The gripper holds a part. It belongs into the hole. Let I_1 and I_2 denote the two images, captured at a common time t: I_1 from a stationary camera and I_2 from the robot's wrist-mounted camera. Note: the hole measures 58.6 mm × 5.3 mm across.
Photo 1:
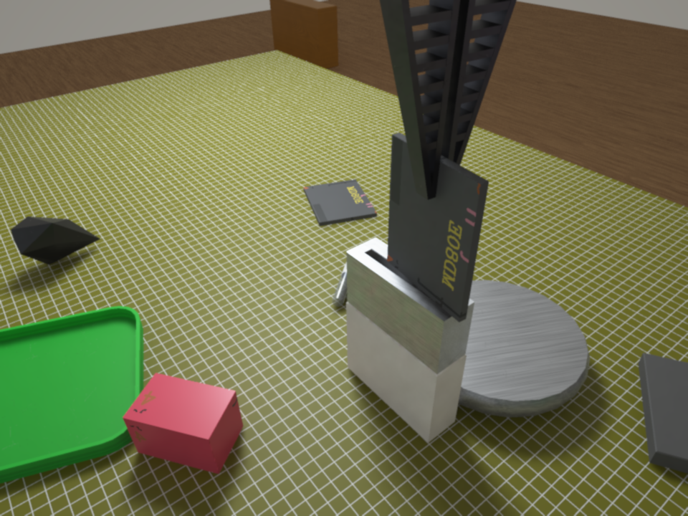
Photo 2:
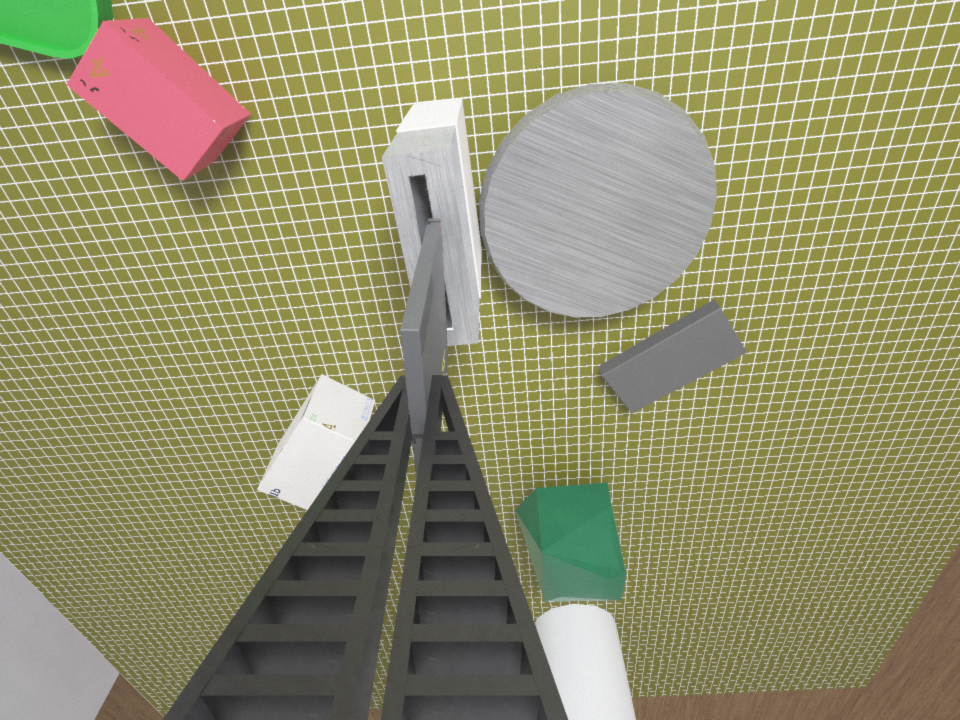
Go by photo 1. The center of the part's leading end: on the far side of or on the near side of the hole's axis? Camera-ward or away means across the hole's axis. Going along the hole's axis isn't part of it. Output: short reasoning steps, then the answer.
Photo 1: leading end at (423, 288), hole at (404, 275)
Photo 2: leading end at (439, 293), hole at (432, 259)
Let g be the gap along the axis, d the offset away from photo 1's camera, and s the offset to the right in photo 1
s ≈ 10.3 mm
In photo 1 it looks -5.7 mm out along the axis: 0.79 g + 0.62 d - 0.01 s = -5.7
In photo 2 it looks 11.8 mm out along the axis: 0.41 g - 0.81 d + 0.42 s = 11.8
Solving: g = 0.1 mm, d = -9.2 mm
=> Near side
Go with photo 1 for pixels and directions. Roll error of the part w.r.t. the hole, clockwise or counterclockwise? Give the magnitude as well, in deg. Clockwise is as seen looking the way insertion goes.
7° clockwise
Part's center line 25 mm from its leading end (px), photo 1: (427, 248)
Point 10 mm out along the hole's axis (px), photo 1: (405, 260)
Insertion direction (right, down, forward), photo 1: [0.02, 0.80, 0.59]
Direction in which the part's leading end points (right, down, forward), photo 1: [0.02, 0.80, 0.59]
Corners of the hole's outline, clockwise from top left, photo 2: (408, 177), (424, 175), (452, 328), (438, 329)
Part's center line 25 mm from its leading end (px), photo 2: (433, 328)
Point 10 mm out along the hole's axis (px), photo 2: (430, 271)
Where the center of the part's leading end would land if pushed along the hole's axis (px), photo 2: (439, 293)
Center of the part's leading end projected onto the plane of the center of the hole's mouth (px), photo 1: (423, 288)
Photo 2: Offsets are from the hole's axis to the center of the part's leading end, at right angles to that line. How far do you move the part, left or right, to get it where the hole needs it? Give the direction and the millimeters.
4.6 mm left
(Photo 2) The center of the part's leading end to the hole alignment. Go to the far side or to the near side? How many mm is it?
13.0 mm to the near side
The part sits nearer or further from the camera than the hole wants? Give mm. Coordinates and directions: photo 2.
Further, 13.0 mm.
